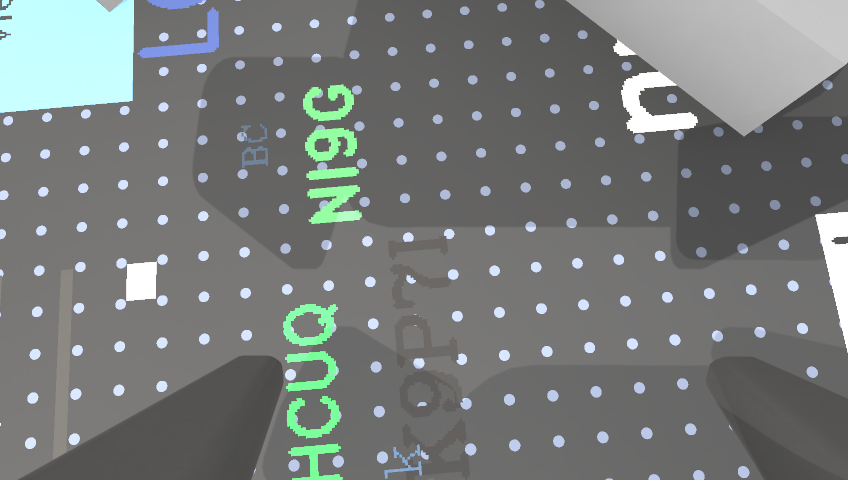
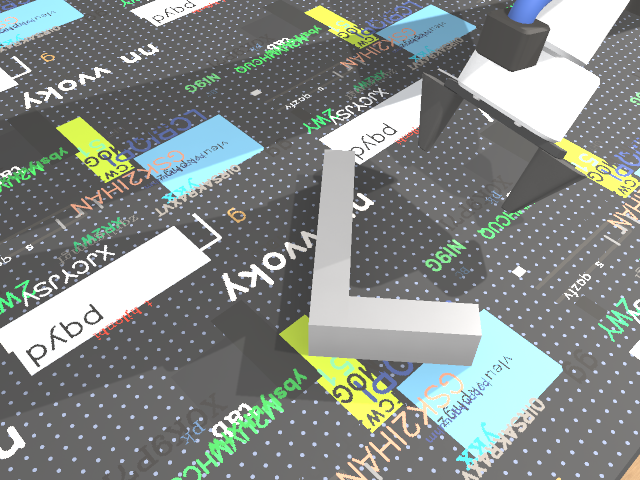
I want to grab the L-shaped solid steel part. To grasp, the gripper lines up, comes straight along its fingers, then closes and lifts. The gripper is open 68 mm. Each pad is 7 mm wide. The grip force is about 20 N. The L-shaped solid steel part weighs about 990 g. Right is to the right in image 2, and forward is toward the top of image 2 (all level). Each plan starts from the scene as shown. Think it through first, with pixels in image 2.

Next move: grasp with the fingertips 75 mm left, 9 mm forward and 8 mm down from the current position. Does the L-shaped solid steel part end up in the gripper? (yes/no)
Open fingertips: [317, 150] and [382, 204]
Their height above the table: 11 mm
Way in: clear.
The fingers overlap it by 12 mm from their tips.
They meet a corner or a slope.
That's too steep for friction to hold.
Answer: no

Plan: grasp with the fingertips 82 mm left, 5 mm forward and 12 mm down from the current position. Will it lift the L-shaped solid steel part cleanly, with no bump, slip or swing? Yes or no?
Open fingertips: [307, 159] and [371, 214]
Their height above the table: 6 mm
Way in: clear.
The fingers overlap it by 27 mm from their tips.
They meet a corner or a slope.
That's too steep for friction to hold.
Answer: No

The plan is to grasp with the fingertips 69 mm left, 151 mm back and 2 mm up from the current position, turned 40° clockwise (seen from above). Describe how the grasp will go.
Open fingertips: [372, 439] and [368, 321]
Their height above the table: 20 mm
Way in: a finger hits the L-shaped solid steel part at [386, 306].
Answer: A finger hits the L-shaped solid steel part on the way in.

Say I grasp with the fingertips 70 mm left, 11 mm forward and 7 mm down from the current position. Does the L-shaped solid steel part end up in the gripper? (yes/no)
Open fingertips: [324, 148] and [389, 202]
Their height above the table: 12 mm
Way in: clear.
The fingers overlap it by 5 mm from their tips.
They only catch its edge, so the first finger pushes it aside.
Answer: no

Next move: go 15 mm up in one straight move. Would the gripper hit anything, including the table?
Path of the gripper's tip: [463, 178] to [467, 160]
Height above the table: 19 mm to 34 mm
Nothing is in the way.
Answer: No.

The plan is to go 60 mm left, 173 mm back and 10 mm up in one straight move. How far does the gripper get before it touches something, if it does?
Path of the gripper's tip: [463, 178] to [392, 407]
Height above the table: 19 mm to 29 mm
After 91 mm, a finger hits the L-shaped solid steel part at [477, 311].
Answer: About 91 mm
